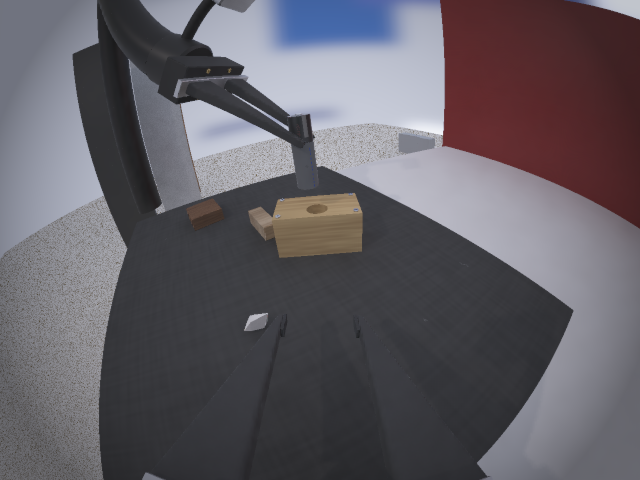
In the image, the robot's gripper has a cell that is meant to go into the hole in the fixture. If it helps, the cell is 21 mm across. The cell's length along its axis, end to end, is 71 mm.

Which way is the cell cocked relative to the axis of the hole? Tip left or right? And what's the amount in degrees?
2° right

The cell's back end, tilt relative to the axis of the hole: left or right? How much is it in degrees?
2° left

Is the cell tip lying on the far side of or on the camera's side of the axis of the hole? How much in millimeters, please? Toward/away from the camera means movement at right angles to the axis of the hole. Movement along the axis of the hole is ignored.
Can't tell exactly from this view: probably between 2.0 mm to the camera's side and 8.0 mm to the far side. I'd look again from closer, or from another side.

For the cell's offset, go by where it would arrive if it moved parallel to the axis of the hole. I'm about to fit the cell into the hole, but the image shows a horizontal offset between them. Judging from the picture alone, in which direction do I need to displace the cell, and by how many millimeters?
Right, 6.3 mm.
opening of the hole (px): x=317, y=208
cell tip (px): x=308, y=185
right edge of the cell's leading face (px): x=318, y=184
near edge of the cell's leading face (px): x=308, y=189
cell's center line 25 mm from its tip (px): x=304, y=161
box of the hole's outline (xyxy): [306, 204, 327, 213]
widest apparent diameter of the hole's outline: 21 px
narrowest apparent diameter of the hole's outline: 9 px
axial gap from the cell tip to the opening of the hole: 24.8 mm
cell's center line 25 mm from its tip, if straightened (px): x=305, y=161
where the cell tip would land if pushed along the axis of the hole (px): x=310, y=208
